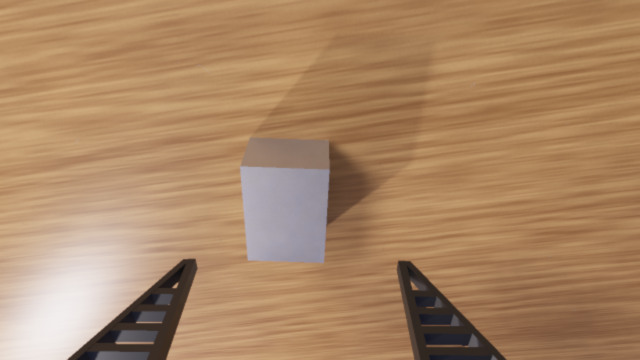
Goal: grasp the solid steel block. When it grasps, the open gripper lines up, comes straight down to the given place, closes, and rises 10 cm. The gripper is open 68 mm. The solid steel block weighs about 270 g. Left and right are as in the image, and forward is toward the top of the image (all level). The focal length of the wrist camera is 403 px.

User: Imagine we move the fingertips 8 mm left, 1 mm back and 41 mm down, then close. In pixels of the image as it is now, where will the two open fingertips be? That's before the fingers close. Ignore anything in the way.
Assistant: (203, 195) and (363, 196)

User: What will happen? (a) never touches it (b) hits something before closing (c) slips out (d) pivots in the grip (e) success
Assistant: e

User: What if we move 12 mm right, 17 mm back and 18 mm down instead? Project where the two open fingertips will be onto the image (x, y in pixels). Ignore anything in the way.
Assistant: (246, 262) and (416, 263)

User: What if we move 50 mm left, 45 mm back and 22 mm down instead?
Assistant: (114, 298) and (266, 300)

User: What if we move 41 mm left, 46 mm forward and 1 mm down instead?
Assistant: (24, 142) and (267, 144)

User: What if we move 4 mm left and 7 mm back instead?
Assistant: (189, 278) and (384, 280)

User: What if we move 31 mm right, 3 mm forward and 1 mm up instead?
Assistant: (287, 258) and (492, 260)

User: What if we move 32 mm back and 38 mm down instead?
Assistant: (230, 254) and (377, 255)

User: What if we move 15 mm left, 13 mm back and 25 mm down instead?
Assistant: (181, 242) and (346, 243)
